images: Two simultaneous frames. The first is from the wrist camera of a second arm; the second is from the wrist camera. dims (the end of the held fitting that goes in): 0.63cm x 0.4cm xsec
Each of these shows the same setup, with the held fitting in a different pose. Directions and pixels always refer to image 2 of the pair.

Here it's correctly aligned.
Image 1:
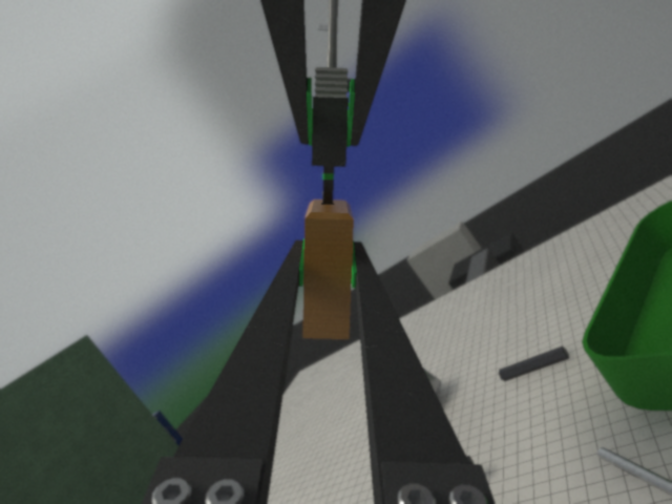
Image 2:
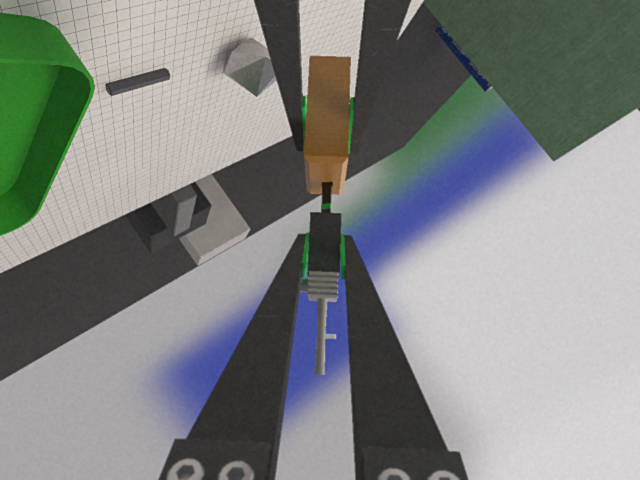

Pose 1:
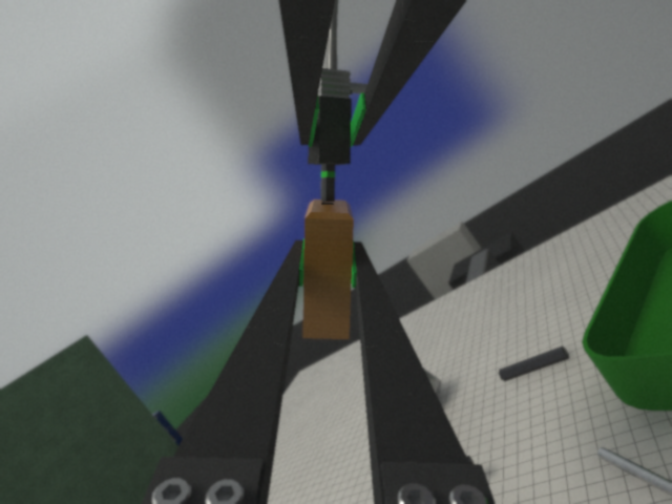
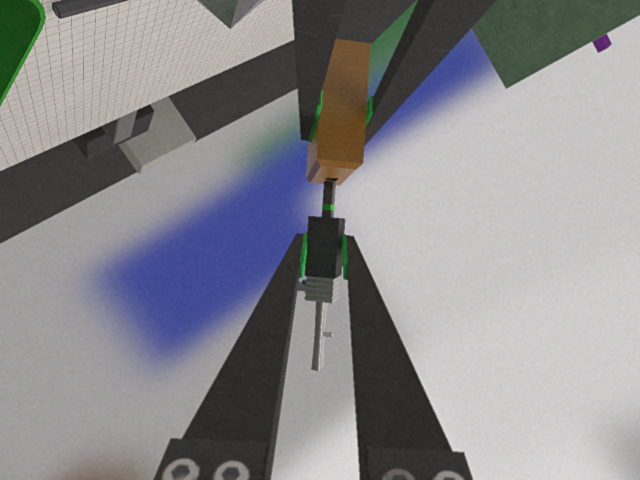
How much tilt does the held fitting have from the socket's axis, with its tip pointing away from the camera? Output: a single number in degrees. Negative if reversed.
-6

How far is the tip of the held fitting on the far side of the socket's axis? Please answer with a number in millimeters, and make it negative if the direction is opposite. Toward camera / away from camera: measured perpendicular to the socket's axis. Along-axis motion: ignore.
3.2

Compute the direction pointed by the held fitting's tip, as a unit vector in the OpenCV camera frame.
[0.07, -1.00, -0.04]

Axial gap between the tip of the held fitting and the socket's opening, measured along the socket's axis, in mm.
0.4 mm
